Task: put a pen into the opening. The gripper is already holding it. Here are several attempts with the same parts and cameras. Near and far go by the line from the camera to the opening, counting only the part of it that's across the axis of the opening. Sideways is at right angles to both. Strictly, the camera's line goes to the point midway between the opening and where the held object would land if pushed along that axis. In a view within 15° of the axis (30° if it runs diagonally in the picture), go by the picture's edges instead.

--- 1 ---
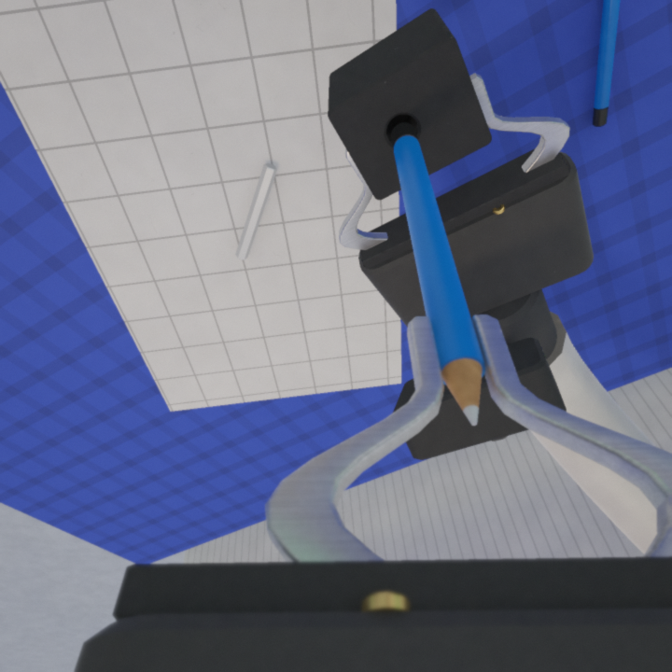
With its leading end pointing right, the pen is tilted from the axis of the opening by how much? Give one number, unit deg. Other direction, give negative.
0
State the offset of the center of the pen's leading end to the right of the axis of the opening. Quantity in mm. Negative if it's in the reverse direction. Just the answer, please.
0
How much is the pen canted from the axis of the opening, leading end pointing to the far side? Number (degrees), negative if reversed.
0
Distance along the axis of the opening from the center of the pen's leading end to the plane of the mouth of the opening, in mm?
2 mm

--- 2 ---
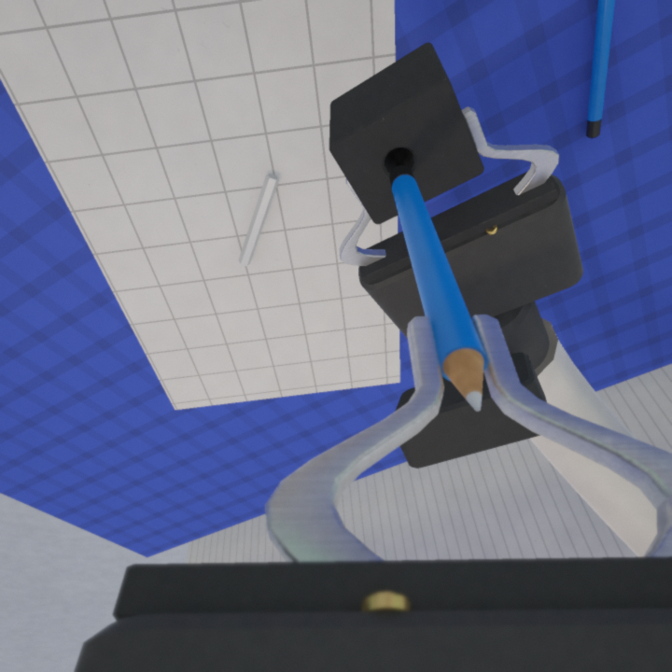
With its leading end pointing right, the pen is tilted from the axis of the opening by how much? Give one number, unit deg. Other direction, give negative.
-2
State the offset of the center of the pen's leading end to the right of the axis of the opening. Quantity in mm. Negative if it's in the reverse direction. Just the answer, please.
0
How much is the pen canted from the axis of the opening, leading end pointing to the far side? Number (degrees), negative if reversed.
10
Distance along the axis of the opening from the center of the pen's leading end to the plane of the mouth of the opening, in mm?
5 mm

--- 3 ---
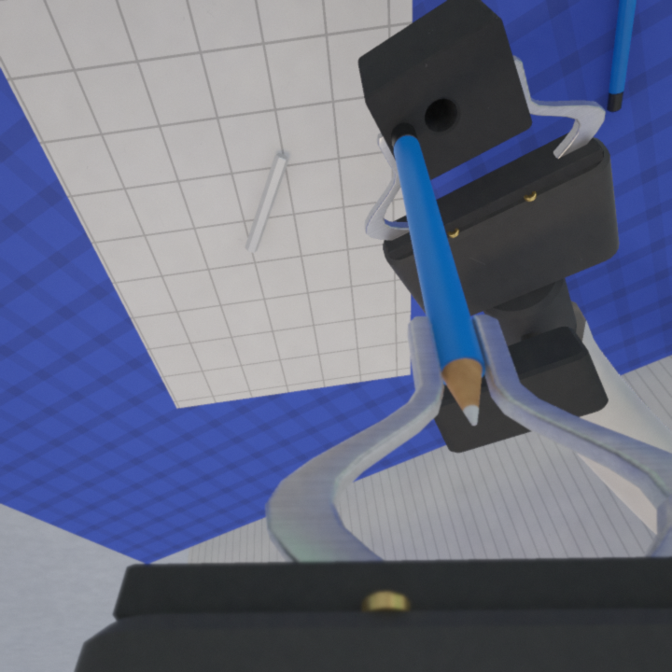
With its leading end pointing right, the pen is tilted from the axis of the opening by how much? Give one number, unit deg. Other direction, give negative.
1
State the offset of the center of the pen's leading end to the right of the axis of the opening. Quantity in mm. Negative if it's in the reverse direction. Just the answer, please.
-14
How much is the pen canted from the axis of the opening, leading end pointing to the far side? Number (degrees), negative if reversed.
2
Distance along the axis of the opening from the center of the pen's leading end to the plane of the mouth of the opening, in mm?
0 mm

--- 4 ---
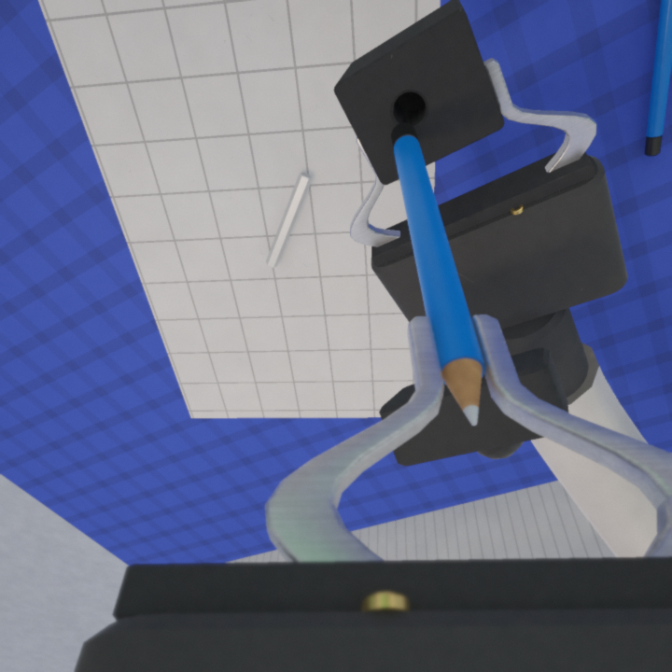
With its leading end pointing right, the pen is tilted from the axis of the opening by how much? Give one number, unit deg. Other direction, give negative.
-9
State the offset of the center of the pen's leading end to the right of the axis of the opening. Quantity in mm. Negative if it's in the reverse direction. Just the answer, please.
-1
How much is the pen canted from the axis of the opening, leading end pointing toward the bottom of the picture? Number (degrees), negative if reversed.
-6
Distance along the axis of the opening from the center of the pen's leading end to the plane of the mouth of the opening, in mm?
Hard to tell when looking along the axis: probably 0 to 8 mm. A side view would help.

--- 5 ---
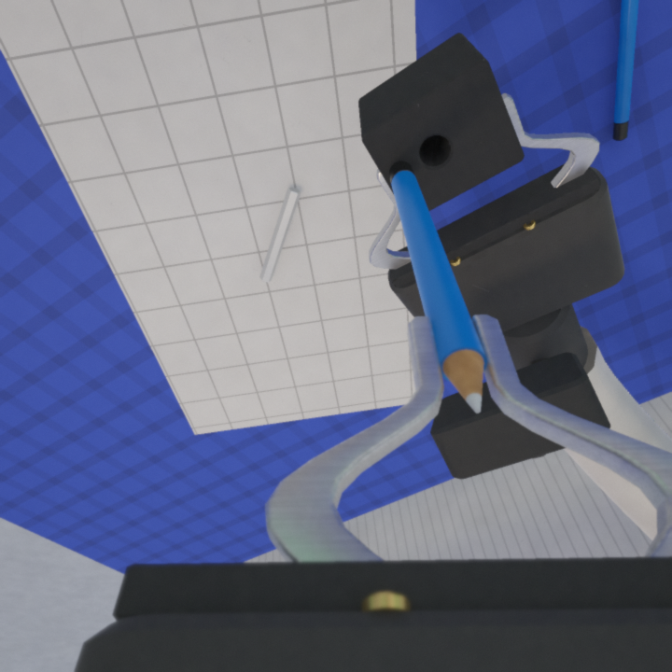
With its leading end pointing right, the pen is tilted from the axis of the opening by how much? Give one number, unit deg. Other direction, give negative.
-2
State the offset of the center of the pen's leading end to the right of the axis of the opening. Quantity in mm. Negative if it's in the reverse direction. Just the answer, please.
-13
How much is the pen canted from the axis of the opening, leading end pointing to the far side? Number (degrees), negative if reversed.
5
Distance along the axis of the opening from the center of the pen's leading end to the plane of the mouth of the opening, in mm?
0 mm

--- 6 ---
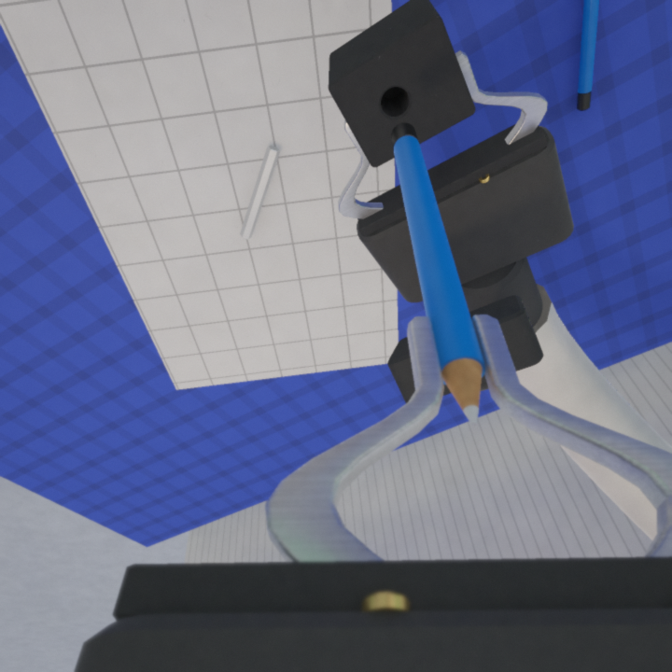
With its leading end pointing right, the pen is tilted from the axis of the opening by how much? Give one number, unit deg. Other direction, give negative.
0
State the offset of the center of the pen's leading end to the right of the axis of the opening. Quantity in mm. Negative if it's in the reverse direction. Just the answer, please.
0
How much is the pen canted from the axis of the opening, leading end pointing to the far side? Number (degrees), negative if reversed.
0
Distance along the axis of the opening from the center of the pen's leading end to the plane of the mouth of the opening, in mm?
30 mm

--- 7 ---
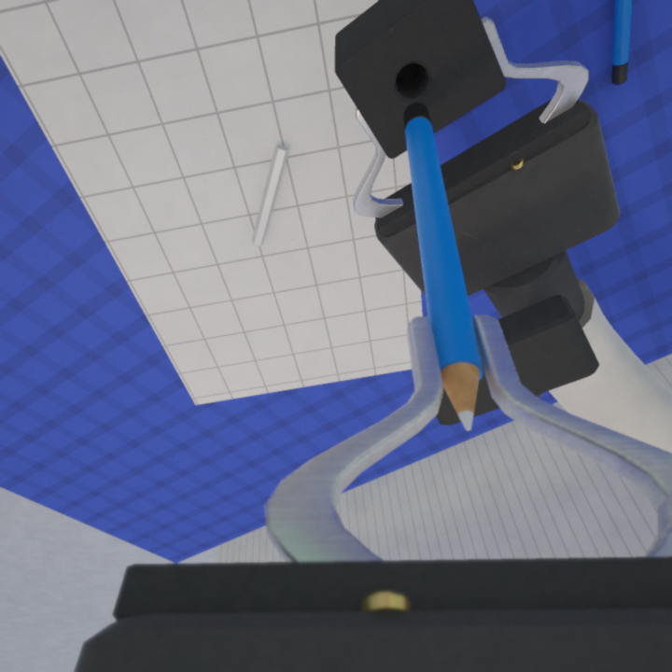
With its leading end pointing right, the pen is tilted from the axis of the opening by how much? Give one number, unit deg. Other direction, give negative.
3
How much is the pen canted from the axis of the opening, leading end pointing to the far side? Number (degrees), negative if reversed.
-3
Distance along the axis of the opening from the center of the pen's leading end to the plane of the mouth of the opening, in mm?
9 mm

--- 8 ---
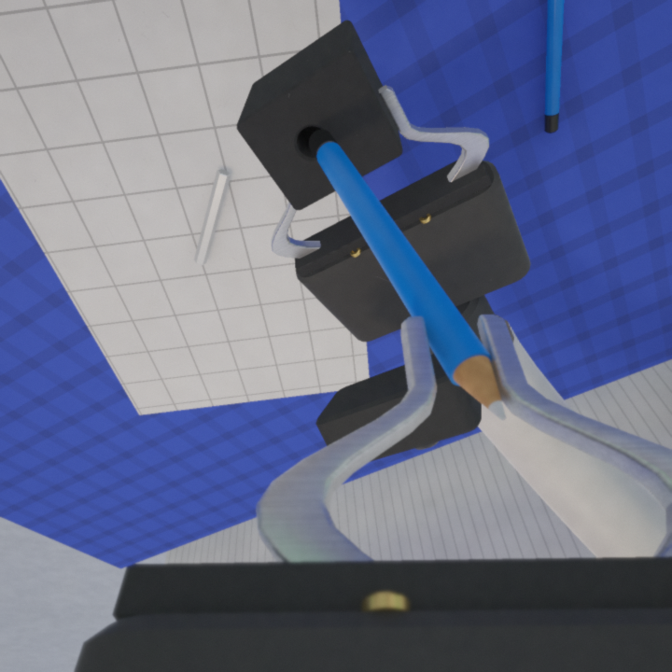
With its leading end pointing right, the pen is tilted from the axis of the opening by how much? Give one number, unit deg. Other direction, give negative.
-16
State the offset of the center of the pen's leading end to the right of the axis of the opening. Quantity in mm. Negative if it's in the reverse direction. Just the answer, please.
3
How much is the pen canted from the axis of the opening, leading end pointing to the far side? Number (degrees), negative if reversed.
2
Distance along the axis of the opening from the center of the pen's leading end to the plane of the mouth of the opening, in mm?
4 mm
